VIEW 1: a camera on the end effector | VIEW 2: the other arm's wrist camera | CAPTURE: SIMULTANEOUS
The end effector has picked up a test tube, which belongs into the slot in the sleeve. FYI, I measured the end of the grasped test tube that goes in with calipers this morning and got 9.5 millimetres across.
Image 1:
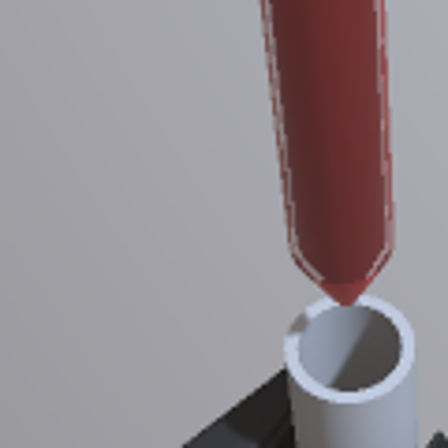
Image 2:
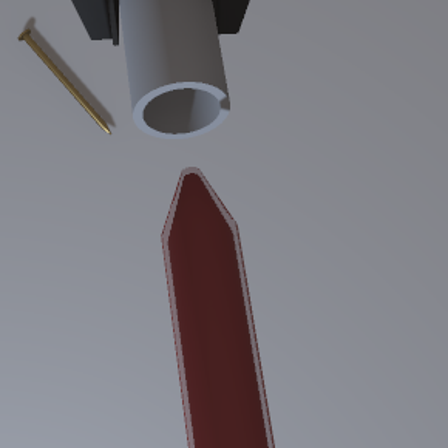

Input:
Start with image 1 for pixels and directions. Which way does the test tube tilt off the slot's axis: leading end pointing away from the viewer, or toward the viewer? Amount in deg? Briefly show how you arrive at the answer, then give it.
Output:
If it were straight, the test tube would be seen about 35° from end-on
It's seen about 35° from end-on
Its tail end leans 35 - 35 = 0°
=> 0°
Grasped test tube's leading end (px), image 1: x=345, y=295
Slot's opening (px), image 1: x=349, y=347
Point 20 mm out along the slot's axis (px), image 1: x=340, y=223
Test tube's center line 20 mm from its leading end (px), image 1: x=335, y=160
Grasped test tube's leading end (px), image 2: x=190, y=171
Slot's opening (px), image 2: x=181, y=112
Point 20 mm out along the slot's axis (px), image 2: x=202, y=252
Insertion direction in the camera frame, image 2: [-0.14, -0.93, 0.35]
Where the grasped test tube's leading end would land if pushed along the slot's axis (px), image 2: x=181, y=112
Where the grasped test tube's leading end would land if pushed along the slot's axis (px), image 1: x=349, y=347
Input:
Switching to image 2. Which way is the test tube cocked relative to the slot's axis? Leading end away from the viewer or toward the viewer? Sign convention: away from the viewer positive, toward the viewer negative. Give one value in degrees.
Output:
0
